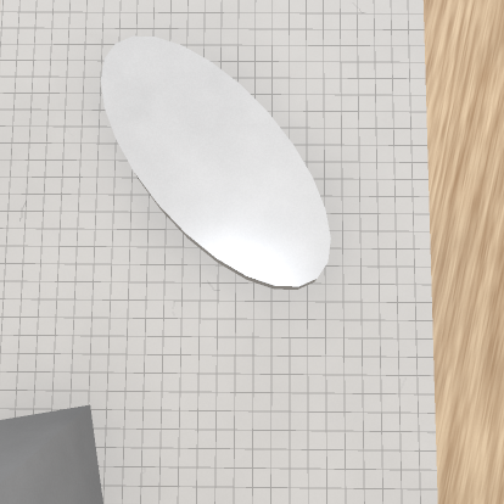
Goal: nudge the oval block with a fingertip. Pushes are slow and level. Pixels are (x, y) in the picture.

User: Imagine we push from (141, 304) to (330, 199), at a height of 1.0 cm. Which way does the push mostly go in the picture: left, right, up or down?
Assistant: right

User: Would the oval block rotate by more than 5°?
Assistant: Yes.
